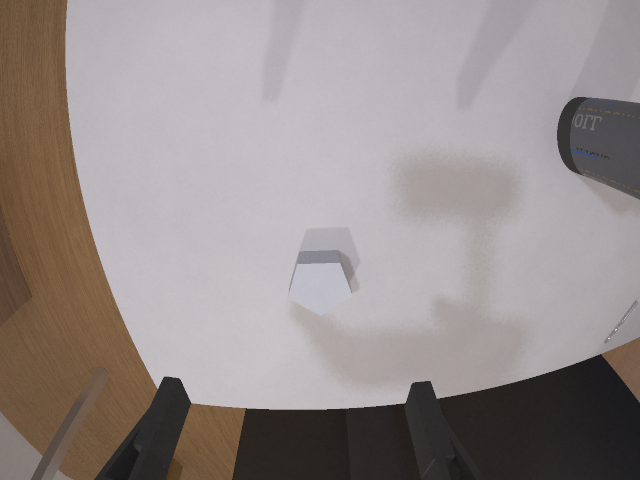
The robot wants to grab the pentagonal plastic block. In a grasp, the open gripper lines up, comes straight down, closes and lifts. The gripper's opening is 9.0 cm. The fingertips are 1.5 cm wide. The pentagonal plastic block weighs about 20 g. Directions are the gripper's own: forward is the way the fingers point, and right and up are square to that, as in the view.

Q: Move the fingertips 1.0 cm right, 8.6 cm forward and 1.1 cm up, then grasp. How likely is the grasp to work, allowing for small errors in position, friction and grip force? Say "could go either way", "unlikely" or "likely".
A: unlikely

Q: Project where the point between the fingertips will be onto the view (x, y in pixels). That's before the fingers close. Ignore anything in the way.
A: (319, 268)

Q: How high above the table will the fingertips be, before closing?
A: 2.6 cm

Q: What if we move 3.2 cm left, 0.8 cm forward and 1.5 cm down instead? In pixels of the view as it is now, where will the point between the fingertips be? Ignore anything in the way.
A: (226, 401)

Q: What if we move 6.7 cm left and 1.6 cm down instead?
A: (155, 405)
